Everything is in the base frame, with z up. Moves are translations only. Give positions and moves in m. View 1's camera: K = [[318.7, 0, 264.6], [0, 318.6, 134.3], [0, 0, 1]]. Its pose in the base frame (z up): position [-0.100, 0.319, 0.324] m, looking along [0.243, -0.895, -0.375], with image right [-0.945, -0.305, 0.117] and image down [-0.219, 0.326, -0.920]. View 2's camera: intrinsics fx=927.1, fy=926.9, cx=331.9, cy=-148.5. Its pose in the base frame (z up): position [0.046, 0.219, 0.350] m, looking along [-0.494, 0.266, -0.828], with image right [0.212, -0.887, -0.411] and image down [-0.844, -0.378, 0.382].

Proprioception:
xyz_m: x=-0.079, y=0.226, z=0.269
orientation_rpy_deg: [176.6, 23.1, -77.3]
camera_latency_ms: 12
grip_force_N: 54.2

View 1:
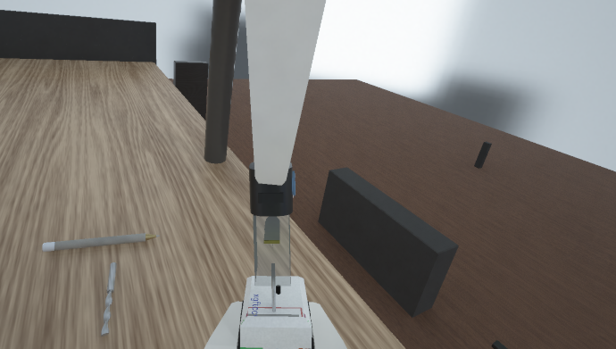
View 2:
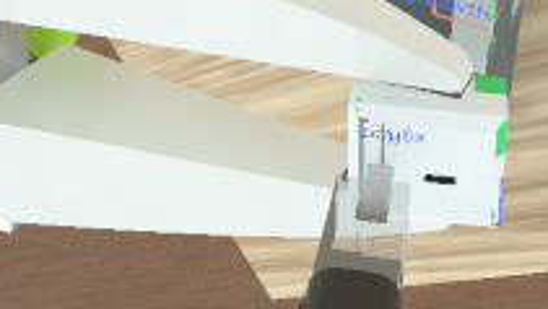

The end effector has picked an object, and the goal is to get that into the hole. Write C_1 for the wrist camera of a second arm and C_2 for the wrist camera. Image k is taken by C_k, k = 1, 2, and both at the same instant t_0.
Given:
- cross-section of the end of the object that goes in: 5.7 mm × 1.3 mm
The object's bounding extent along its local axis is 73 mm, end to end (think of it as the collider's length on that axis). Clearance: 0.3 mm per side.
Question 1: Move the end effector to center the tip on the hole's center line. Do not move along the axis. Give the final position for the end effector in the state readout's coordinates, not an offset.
x=-0.078, y=0.215, z=0.266
